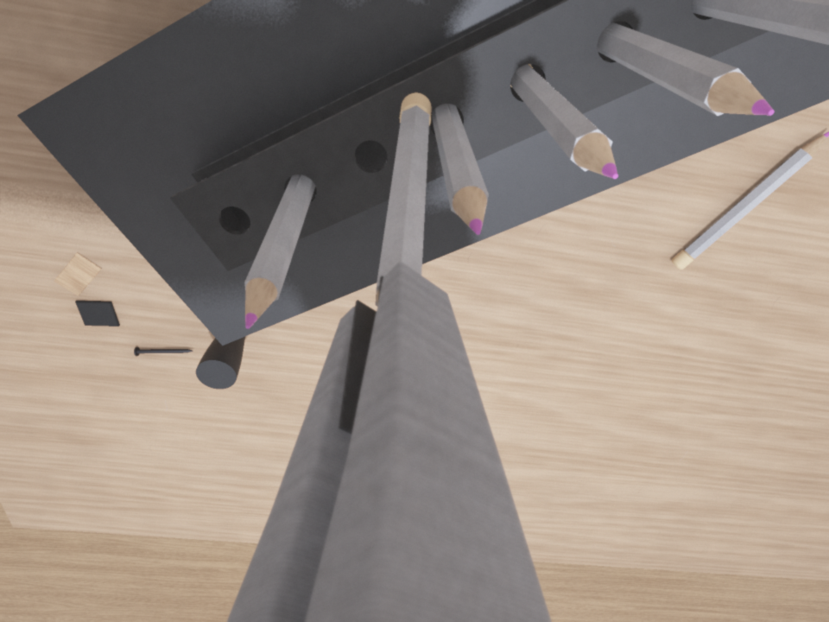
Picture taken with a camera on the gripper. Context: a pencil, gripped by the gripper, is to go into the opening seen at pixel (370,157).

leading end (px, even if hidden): [416, 107]
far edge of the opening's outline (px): [371, 172]
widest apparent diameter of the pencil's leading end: 23 px
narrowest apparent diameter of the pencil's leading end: 23 px
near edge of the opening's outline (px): [370, 140]
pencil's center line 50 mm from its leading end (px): [407, 193]
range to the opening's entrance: 17.8 cm
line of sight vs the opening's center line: 19.3°
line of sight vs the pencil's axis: 21.6°
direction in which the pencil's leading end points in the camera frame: [0.04, -0.69, 0.73]
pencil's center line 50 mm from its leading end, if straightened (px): [423, 166]
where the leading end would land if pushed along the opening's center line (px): [415, 99]
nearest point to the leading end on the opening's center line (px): [369, 167]
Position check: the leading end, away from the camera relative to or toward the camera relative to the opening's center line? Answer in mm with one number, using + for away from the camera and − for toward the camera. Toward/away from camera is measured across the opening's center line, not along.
-19
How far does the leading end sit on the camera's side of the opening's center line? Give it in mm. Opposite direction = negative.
+19
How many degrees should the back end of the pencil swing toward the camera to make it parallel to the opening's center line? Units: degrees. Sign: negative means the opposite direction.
+7.6
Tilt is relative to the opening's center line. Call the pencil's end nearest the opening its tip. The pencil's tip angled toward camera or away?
toward
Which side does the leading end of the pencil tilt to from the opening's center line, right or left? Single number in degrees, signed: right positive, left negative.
+3.7
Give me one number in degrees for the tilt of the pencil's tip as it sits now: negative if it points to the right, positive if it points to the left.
-3.7°
